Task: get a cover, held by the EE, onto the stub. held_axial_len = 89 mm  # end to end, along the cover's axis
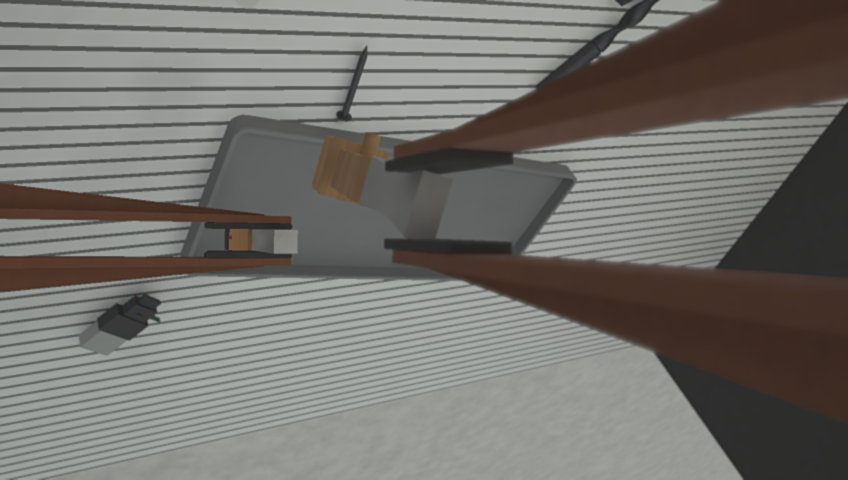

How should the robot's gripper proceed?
Tilt the cover's rear end 8 degrees toward the top of the picture and 10 degrees to the far side, pivoting on its leading end. Roll it 13 degrees counterclockwise, as seen from its rear end. Shift the cover 0.019 m toward the bottom of the picture and 0.018 m to the near side. Then guide it straight on.
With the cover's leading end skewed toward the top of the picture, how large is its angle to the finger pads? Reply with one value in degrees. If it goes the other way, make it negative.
9
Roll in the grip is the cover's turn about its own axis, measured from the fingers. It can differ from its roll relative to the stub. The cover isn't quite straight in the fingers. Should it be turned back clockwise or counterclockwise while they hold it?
It should be turned back counterclockwise, 14 degrees.
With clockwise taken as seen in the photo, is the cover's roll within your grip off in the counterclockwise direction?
No
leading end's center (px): (344, 168)
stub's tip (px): (286, 241)
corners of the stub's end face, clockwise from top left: (274, 229), (297, 230), (297, 253), (274, 253)
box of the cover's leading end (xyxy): [310, 134, 378, 202]
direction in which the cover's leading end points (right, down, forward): [-0.27, -0.16, 0.95]
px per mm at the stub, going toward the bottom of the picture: 3.5
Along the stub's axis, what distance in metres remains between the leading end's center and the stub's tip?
Unclear when looking along the axis: probably 0.000 to 0.015 m. A look from the side would settle it.
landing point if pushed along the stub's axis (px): (339, 170)
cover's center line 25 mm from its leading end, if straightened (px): (376, 162)
